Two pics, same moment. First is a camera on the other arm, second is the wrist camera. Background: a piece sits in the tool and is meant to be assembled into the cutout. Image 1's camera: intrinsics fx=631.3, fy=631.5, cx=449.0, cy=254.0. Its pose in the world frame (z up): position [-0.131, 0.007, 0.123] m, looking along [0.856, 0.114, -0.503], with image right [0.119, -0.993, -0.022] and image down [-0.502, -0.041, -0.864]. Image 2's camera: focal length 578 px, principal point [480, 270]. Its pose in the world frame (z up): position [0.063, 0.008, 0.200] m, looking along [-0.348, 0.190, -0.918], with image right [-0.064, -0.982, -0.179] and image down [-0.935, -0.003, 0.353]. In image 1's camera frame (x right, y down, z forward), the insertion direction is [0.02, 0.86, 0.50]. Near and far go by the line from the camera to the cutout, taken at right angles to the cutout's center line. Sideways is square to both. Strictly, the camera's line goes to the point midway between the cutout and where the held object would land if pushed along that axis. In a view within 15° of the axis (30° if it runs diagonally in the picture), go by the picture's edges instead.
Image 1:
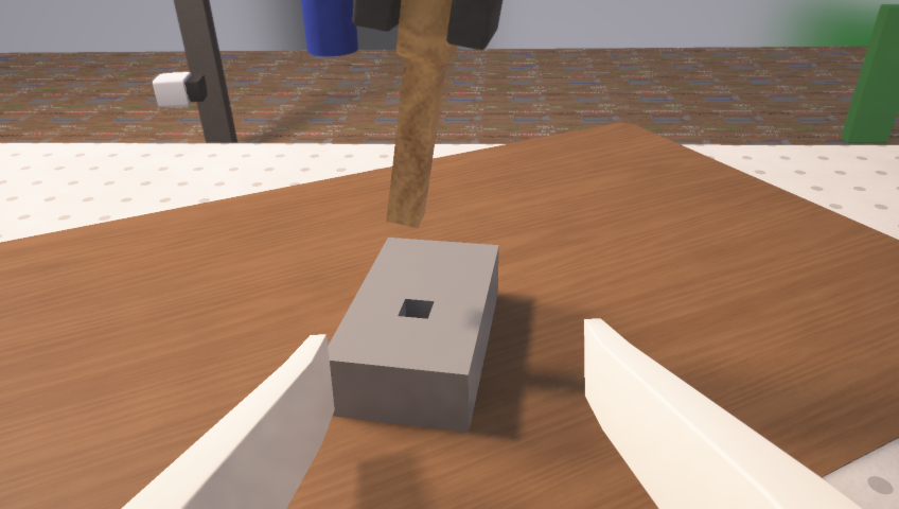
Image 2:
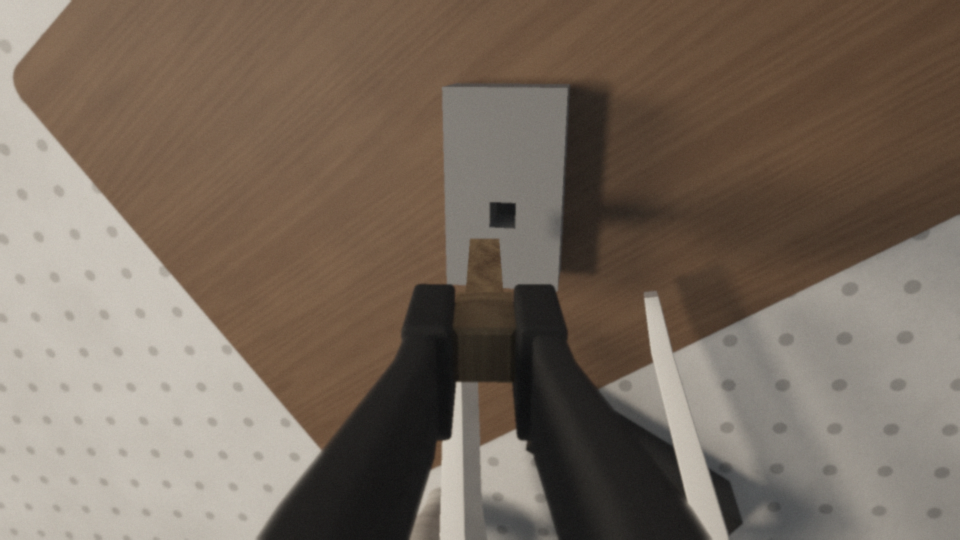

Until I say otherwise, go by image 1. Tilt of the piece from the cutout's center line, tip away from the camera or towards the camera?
Away

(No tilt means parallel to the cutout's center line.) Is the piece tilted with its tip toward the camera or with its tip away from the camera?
It's tilted 2° with its tip away from the camera.

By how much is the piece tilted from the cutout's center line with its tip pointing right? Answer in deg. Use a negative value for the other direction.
-10

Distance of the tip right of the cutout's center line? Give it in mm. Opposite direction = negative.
-1.3

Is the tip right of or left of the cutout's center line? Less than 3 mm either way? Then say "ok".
ok

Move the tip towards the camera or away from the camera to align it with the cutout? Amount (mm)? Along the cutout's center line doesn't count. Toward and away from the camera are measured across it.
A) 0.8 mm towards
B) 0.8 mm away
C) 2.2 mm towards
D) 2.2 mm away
D

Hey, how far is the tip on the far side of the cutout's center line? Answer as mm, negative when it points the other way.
-2.2
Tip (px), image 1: [405, 217]
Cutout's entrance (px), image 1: [416, 308]
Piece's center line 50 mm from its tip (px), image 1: [431, 16]
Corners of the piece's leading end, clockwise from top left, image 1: [394, 207], [424, 214], [417, 228], [386, 221]
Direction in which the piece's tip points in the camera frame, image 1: [-0.15, 0.84, 0.52]
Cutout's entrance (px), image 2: [502, 215]
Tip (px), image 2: [484, 252]
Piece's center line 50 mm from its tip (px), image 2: [484, 333]
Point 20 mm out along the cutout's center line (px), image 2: [492, 233]
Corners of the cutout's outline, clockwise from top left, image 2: [489, 201], [516, 202], [515, 228], [489, 227]
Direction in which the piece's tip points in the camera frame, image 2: [0.01, -0.35, 0.94]
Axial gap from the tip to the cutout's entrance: 30.2 mm
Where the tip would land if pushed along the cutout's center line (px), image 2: [500, 222]
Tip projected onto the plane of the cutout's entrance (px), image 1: [411, 313]
